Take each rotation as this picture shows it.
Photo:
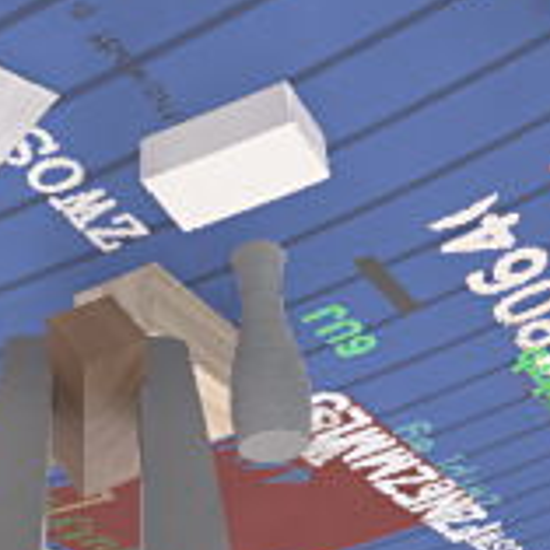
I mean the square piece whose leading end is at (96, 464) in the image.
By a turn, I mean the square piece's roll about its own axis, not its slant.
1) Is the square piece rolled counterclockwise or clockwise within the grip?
counterclockwise
